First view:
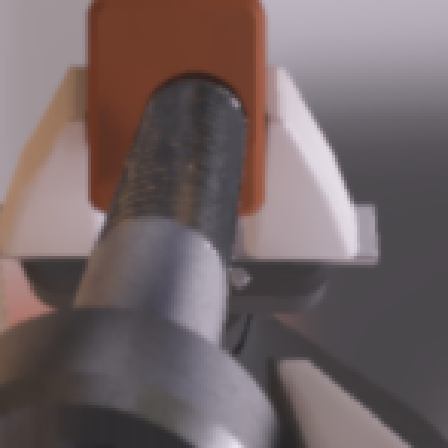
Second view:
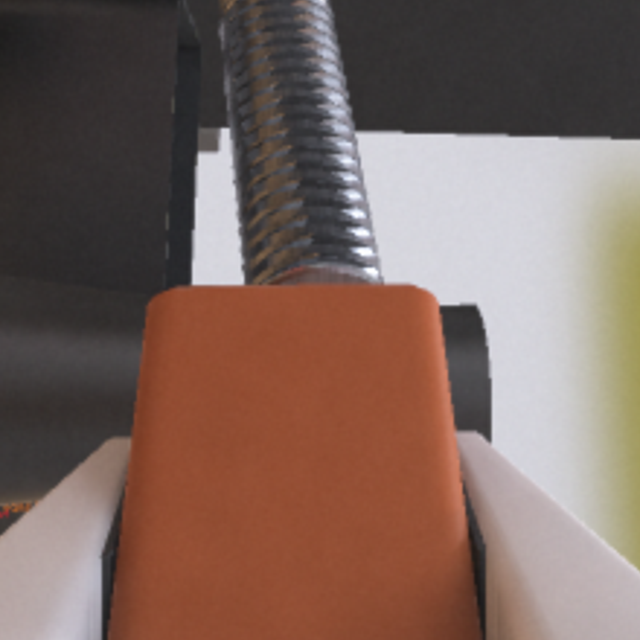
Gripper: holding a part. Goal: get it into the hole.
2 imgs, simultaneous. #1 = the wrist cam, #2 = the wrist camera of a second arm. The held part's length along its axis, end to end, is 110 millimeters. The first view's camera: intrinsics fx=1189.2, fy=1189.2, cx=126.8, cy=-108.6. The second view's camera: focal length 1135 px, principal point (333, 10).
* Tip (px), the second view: (317, 309)
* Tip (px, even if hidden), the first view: (194, 128)
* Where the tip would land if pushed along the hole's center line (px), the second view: (319, 379)
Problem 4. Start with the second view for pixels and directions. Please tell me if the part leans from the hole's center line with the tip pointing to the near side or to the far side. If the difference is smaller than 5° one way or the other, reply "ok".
Far side
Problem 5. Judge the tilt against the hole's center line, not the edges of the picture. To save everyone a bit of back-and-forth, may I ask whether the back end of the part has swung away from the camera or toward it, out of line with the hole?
Toward
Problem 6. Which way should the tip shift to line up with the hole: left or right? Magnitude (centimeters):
Right, 0.04 cm
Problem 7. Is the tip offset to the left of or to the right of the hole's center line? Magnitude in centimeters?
Left, 0.04 cm
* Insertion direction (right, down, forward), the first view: [0.04, -0.08, 1.00]
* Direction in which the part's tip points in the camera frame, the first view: [0.15, -0.18, 0.97]
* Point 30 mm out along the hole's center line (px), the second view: (317, 197)
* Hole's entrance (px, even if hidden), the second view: (322, 369)
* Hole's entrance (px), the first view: (195, 123)
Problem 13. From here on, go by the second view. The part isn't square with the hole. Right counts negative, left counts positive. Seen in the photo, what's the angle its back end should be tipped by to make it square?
-6°
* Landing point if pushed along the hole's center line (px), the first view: (193, 112)
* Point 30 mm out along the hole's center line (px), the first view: (197, 171)
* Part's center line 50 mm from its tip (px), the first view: (162, 258)
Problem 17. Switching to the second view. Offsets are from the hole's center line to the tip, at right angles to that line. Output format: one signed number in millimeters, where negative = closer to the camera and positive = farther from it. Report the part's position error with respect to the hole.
2.1
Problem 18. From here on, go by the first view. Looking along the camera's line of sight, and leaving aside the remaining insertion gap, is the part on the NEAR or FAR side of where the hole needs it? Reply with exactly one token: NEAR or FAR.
NEAR
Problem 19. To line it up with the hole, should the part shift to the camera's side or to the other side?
the other side
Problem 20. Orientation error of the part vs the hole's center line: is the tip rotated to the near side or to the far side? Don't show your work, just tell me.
Near side
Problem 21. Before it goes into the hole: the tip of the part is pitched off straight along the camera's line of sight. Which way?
Toward the lens
